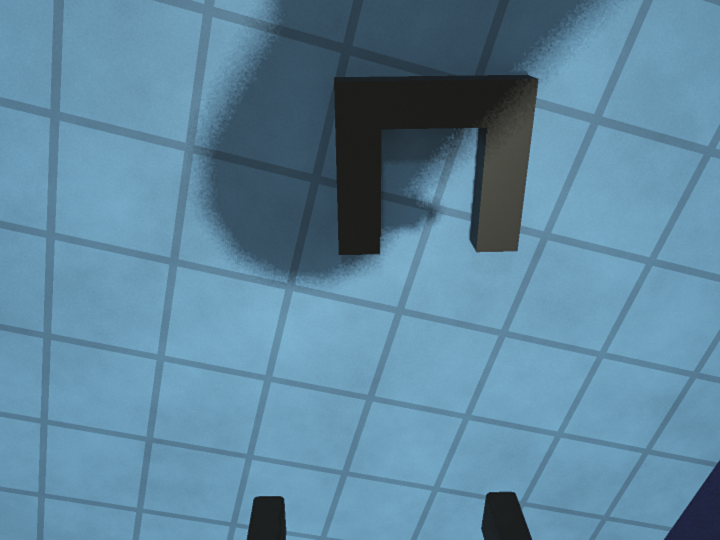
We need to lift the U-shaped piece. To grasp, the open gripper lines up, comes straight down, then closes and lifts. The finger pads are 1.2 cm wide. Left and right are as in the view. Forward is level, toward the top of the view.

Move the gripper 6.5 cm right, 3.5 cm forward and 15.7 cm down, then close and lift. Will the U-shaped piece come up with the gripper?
Yes
